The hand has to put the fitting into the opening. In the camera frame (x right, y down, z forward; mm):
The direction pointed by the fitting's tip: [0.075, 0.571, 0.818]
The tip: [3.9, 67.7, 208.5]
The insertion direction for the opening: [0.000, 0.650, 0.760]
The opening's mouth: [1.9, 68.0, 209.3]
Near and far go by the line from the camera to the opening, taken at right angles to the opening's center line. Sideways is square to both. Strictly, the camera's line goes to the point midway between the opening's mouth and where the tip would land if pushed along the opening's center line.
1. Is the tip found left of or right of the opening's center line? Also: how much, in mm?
2.0 mm right
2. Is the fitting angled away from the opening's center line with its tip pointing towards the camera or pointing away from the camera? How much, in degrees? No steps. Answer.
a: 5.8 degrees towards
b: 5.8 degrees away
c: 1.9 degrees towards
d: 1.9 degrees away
b
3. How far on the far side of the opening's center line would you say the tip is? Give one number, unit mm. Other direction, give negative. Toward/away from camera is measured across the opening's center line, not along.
-0.2
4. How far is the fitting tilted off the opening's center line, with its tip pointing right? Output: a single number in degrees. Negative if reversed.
4.1
